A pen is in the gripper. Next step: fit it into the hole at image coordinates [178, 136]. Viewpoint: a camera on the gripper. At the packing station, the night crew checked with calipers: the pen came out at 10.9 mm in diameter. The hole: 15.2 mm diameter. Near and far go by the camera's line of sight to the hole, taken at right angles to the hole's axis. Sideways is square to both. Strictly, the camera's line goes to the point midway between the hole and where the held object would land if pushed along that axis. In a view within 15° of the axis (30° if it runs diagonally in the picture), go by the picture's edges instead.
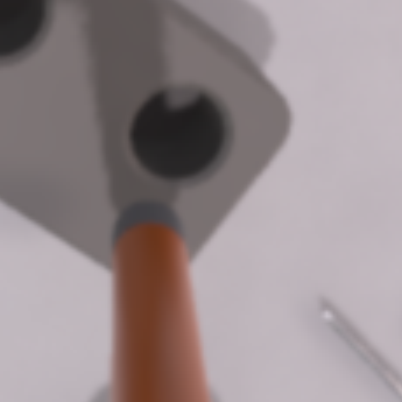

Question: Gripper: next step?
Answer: Tilt the pen's rear end 5 degrees right and 7 degrees away from the camera, pivoting on its leading end. Shift the pen 11 mm right and 8 mm toward the camera. Then slide it straight in.
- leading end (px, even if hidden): (148, 232)
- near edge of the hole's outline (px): (159, 94)
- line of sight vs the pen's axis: 17 degrees
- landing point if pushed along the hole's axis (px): (138, 208)
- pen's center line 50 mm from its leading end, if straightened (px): (208, 382)
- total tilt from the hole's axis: 8 degrees
